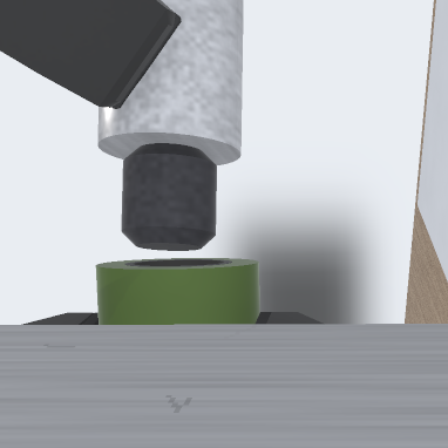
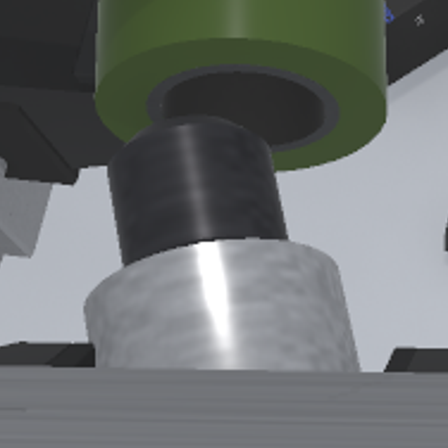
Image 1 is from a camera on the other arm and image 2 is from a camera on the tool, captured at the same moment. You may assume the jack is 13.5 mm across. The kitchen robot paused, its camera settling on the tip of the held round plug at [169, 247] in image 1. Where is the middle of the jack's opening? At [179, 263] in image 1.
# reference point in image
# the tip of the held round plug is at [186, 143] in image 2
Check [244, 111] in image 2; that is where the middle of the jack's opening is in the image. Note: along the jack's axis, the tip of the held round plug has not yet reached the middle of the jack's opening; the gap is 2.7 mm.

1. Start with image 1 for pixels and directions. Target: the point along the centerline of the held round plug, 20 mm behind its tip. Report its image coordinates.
[172, 110]
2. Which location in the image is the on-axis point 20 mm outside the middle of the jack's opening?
[174, 128]
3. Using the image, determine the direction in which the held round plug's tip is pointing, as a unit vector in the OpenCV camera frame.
[0.00, 1.00, -0.06]
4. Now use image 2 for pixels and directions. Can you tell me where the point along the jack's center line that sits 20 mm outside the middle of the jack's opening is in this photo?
[243, 334]
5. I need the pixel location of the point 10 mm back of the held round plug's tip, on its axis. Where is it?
[206, 250]
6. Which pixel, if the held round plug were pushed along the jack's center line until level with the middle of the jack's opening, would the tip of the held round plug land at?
[186, 115]
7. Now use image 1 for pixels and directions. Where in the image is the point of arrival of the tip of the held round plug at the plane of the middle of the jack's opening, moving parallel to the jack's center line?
[169, 265]
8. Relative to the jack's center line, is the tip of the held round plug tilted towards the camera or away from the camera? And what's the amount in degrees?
10° towards
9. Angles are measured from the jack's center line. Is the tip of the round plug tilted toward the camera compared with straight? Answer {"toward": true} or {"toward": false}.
{"toward": true}
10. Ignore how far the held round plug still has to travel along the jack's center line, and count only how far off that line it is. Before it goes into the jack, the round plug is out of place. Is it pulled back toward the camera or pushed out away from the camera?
Pulled back
